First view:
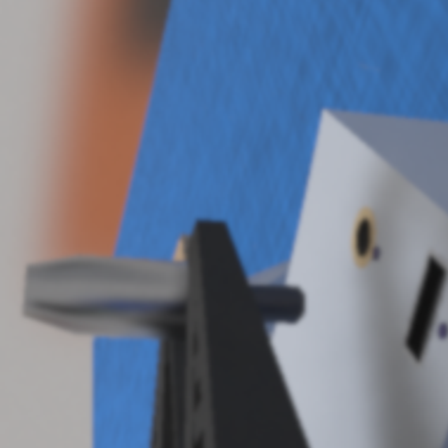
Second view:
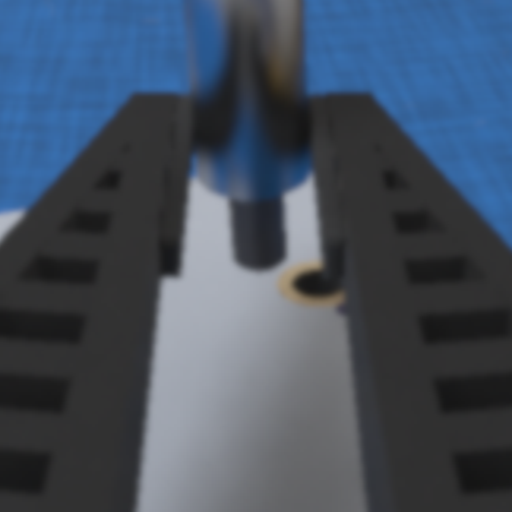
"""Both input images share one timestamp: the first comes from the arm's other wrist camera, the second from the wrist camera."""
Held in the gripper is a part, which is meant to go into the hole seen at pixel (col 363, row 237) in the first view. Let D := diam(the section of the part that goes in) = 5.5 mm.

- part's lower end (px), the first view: (302,304)
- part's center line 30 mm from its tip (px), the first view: (84,295)
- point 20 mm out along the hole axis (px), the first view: (229,227)
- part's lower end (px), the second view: (260,262)
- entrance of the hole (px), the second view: (318,283)
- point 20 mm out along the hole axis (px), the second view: (322,129)
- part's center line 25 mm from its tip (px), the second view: (246,42)
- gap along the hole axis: 8.6 mm
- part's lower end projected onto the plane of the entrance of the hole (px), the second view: (260,326)
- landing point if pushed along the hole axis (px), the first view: (358,307)

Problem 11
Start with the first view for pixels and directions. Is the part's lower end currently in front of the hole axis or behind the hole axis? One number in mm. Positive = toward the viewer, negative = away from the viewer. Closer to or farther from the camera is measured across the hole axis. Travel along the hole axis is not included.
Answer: 0.3

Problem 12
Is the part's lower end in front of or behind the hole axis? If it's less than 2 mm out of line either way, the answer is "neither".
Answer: neither

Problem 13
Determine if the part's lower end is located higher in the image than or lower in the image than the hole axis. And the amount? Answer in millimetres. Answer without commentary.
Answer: lower, 10.0 mm

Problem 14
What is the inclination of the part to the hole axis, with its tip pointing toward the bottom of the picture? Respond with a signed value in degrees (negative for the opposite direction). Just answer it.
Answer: -2

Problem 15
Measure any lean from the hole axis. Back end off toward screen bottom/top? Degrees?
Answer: Toward screen bottom, 2°

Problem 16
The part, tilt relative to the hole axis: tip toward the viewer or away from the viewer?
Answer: toward

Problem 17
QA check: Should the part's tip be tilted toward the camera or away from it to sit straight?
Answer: The tip should be tilted 3° away from the camera.

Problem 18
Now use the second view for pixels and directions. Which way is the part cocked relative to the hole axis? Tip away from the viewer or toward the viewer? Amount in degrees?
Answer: 0°

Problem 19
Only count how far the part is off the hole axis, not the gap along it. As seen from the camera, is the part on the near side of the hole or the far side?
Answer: near

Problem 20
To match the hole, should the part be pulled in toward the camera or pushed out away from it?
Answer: Pushed out
